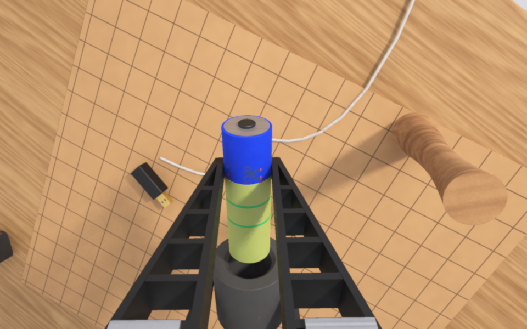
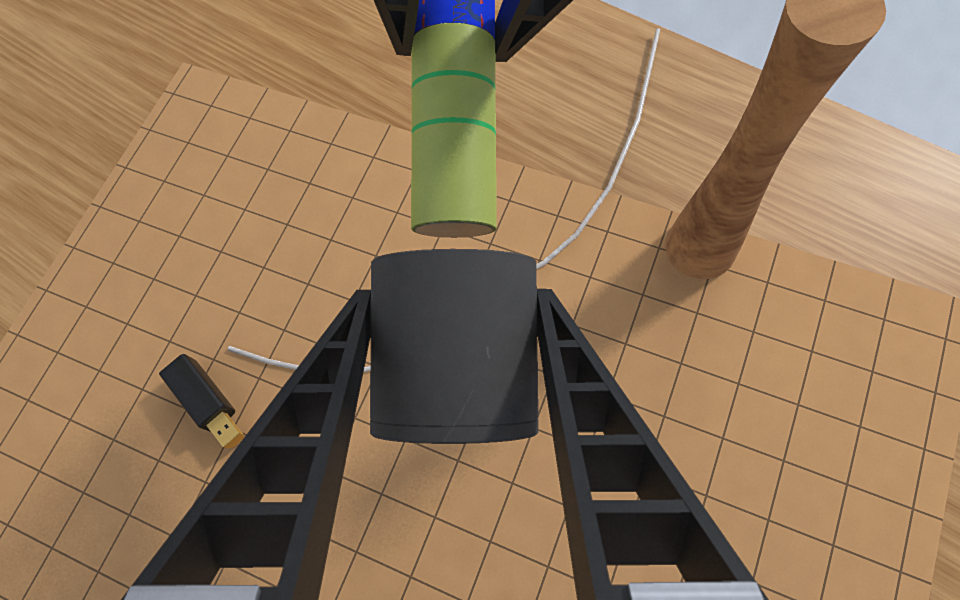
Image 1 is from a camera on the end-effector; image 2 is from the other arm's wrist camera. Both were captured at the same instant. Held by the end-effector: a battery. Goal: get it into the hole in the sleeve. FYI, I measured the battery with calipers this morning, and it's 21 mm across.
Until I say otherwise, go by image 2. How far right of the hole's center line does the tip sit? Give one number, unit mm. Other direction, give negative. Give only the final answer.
0.0
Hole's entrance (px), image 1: (249, 258)
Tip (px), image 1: (249, 248)
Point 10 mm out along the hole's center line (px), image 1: (249, 244)
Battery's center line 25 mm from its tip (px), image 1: (248, 210)
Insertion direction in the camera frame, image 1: [0.00, 0.84, 0.54]
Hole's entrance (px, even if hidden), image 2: (454, 262)
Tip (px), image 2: (453, 230)
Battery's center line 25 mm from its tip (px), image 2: (453, 131)
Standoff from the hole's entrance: 7.8 mm
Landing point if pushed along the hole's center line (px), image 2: (454, 262)
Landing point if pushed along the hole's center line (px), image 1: (249, 258)
